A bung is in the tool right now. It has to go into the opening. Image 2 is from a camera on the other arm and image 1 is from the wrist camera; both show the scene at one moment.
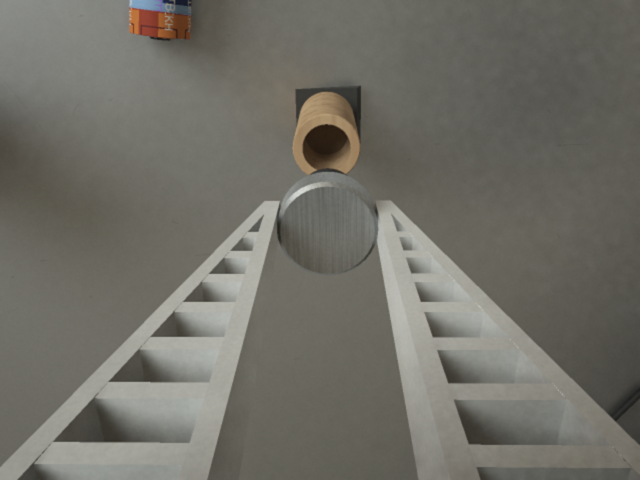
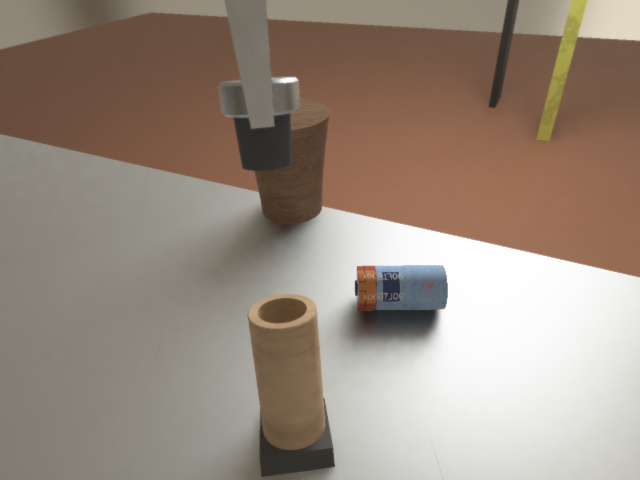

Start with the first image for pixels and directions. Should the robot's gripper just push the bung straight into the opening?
Yes. It's lined up and straight, so slide it straight in.
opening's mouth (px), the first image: [326, 148]
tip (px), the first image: [327, 195]
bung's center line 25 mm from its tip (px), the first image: [327, 226]
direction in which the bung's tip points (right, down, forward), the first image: [0.03, -0.39, 0.92]
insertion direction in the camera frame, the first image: [0.02, -0.39, 0.92]
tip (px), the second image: [267, 165]
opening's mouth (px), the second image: [282, 310]
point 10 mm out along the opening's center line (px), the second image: [279, 288]
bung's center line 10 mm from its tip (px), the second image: [264, 136]
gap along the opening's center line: 60 mm
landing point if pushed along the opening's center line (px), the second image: [282, 310]
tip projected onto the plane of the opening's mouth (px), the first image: [327, 148]
